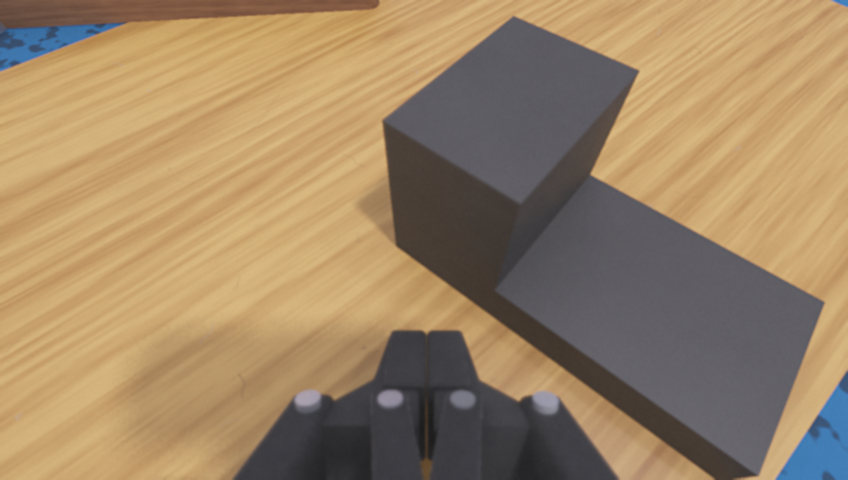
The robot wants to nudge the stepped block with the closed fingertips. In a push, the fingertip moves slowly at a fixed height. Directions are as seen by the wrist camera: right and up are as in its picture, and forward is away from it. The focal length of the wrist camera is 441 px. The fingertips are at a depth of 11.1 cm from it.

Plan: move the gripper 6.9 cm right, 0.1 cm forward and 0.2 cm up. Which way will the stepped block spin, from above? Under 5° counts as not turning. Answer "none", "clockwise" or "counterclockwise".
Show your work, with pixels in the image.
The push goes from (426, 363) to (697, 352).
In the image, it goes mostly right.
The center of mass is at (551, 219). Projected to the push's height, it's at (542, 240).
The push's line passes below the center of mass.
Pushing right, below the center of mass, turns it counterclockwise.
Answer: counterclockwise
